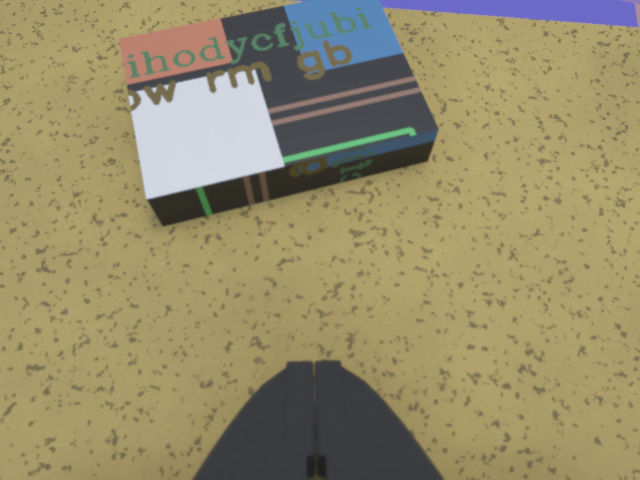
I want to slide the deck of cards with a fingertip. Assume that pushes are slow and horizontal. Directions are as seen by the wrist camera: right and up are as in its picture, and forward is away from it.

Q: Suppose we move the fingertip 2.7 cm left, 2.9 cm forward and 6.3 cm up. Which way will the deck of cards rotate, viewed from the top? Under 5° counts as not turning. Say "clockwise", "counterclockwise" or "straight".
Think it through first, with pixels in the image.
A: The push goes from [314, 371] to [222, 135].
In the image, it goes mostly up.
The center of mass is at [273, 100]. Projected to the push's height, it's at [274, 104].
The push's line passes left of the center of mass.
Pushing up, left of the center of mass, turns it clockwise.
Answer: clockwise

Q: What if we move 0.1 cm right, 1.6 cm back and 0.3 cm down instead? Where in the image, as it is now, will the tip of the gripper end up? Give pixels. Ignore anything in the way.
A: [315, 405]
